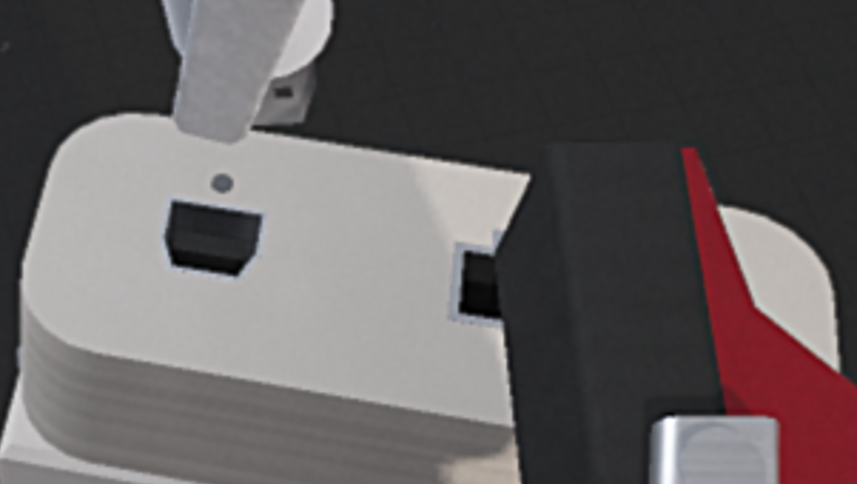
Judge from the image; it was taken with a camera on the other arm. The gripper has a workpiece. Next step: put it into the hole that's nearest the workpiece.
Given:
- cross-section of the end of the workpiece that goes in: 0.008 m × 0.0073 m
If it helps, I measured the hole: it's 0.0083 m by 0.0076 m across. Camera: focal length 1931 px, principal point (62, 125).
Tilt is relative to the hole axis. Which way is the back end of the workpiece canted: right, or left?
It's canted left.

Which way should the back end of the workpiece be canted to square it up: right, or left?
It should be canted right.

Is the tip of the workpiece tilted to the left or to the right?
The tip is tilted to the right.

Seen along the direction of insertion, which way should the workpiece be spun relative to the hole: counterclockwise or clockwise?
It should be spun clockwise.

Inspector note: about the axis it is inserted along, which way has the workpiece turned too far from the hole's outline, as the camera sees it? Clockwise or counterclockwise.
counterclockwise

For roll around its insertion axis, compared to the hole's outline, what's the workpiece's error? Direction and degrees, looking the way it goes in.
Counterclockwise 10°

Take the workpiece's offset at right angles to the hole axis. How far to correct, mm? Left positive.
3 mm

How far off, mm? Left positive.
-3 mm

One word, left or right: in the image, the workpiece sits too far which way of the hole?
right

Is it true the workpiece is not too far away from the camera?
Yes

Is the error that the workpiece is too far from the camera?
No

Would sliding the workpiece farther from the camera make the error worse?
No

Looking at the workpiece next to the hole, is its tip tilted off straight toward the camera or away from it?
Its tip is tilted off away from the camera.

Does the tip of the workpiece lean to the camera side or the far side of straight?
It leans to the far side, by 20°.
